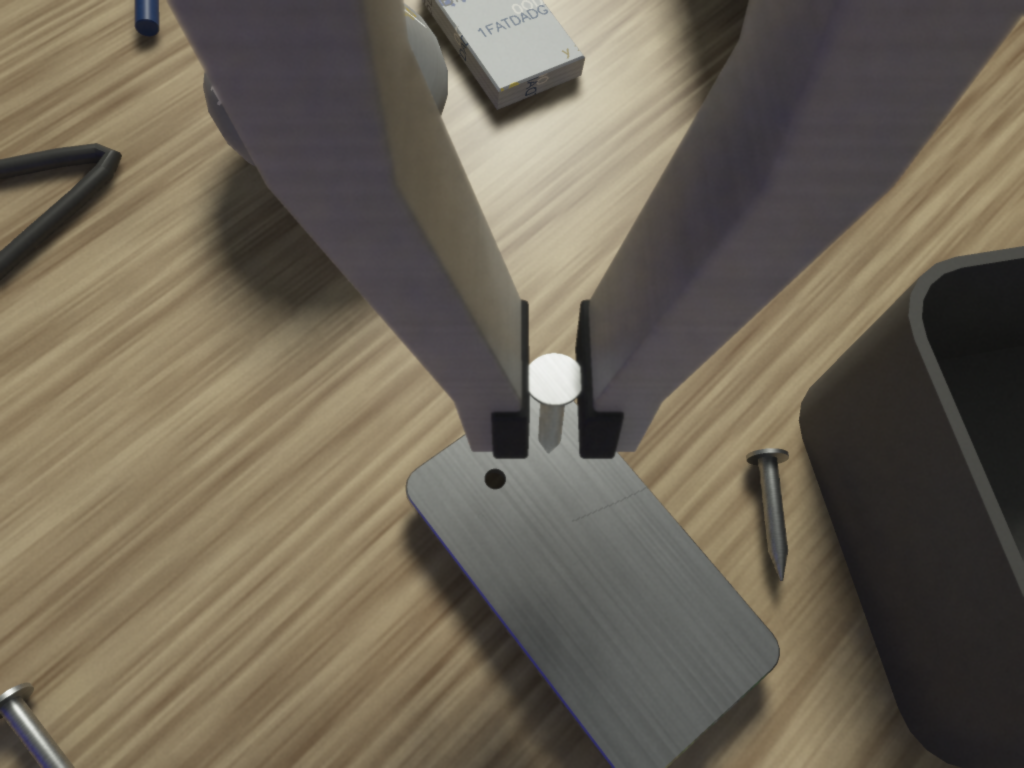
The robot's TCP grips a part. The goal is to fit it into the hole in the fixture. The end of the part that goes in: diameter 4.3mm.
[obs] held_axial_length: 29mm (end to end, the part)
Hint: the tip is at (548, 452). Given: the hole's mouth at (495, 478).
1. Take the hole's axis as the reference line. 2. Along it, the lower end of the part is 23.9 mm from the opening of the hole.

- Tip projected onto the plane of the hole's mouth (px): (535, 488)

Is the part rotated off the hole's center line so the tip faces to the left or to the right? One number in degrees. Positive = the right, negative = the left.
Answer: 6

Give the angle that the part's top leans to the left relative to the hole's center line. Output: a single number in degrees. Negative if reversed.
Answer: 6
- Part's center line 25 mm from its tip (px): (553, 389)

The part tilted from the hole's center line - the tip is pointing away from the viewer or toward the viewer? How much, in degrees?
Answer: Toward, 4°

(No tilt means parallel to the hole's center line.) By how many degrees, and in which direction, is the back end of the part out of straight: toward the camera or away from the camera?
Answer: 4°, away from the camera

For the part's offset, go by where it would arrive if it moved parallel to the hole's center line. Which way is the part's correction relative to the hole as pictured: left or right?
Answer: Left
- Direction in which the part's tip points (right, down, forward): [0.00, 0.48, 0.87]
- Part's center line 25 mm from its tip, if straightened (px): (566, 403)
